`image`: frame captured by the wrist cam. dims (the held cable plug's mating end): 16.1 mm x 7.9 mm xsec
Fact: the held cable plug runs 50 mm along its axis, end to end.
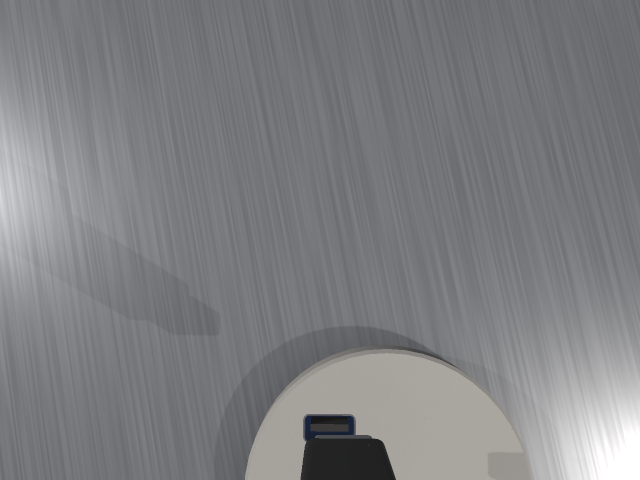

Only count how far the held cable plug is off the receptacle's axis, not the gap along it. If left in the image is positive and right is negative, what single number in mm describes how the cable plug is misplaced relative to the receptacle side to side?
-4.0 mm
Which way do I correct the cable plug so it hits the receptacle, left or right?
left
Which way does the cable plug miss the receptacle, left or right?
right
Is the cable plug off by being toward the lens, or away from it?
Toward the lens, 3.7 mm.
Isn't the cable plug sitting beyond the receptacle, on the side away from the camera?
No
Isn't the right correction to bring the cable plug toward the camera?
No
